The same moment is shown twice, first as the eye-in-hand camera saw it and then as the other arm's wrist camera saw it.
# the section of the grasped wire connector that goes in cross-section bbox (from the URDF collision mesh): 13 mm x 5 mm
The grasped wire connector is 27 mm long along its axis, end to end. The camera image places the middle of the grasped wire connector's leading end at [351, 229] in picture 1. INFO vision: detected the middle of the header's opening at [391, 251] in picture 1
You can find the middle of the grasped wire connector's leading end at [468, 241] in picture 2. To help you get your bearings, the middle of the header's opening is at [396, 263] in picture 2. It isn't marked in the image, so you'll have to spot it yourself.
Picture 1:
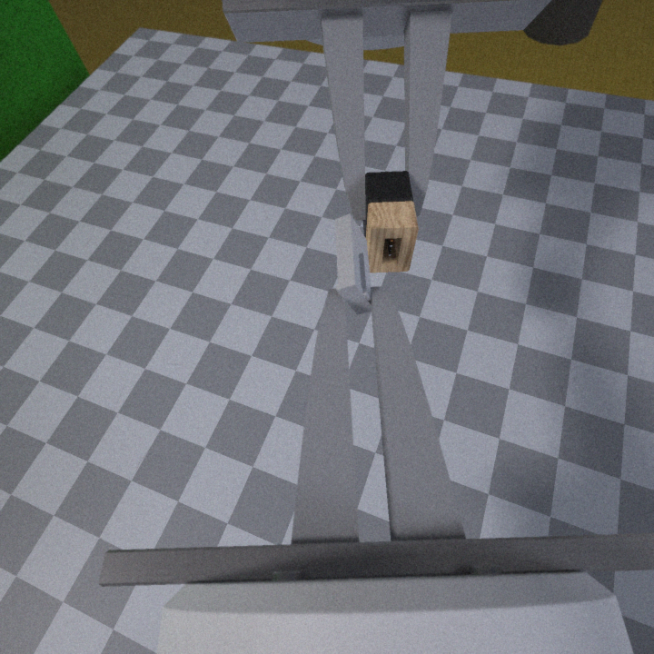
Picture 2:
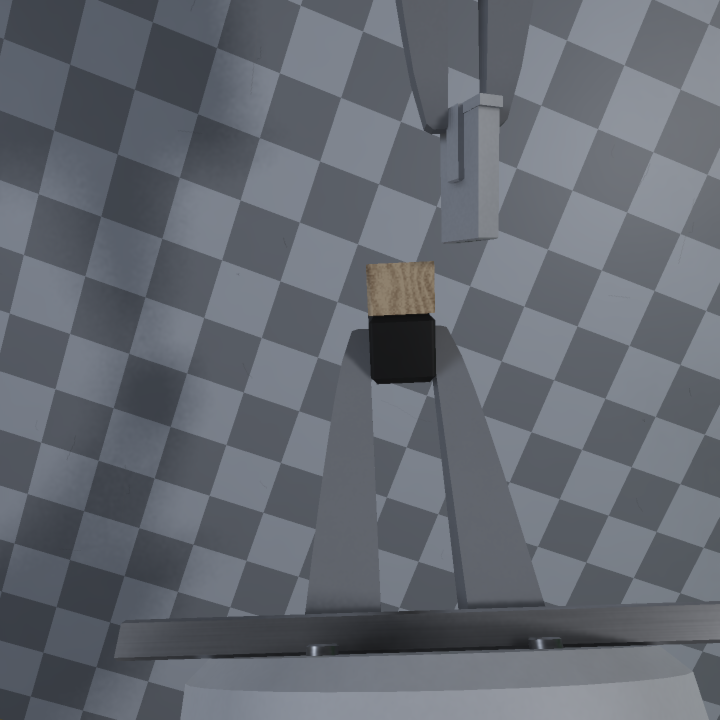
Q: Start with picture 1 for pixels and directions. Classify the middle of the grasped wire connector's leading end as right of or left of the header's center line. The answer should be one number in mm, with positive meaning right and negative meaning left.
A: -12.2
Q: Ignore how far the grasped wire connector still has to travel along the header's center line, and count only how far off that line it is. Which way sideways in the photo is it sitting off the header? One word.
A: left
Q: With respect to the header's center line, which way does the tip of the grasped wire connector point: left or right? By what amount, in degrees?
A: 0.0°
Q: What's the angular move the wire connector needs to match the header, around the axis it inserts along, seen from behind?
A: 25.0 degrees clockwise
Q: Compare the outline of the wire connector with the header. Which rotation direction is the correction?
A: Clockwise
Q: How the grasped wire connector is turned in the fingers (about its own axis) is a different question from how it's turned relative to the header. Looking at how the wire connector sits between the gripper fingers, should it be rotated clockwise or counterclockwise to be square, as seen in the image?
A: Clockwise
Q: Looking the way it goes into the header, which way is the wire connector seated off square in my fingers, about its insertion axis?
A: Counterclockwise
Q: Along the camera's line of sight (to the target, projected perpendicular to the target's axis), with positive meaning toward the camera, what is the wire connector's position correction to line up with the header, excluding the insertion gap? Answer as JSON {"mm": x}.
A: {"mm": -17.8}
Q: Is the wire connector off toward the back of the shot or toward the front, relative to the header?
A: Toward the front
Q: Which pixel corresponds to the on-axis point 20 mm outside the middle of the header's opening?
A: [397, 299]
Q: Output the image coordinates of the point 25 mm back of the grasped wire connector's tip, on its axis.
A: [356, 295]
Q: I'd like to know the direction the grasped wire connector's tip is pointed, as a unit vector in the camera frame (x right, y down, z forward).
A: [-0.03, -0.87, 0.50]
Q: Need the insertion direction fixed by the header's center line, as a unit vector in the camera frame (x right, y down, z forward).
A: [-0.03, -0.87, 0.50]
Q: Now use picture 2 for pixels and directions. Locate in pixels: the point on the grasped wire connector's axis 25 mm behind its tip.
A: [468, 115]
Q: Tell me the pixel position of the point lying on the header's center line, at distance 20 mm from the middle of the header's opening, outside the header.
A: [394, 178]
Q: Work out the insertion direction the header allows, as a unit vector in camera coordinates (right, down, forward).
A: [0.05, 0.98, 0.18]
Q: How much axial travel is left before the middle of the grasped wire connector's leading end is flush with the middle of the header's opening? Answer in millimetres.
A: 3.7 mm
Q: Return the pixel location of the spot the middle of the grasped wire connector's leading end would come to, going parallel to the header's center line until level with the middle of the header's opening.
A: [468, 259]
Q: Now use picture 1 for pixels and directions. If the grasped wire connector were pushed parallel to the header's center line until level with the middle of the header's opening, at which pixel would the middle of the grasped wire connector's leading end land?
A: [350, 220]
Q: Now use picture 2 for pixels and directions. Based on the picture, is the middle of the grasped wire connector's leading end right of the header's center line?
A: yes
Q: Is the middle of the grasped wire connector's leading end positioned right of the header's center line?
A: yes
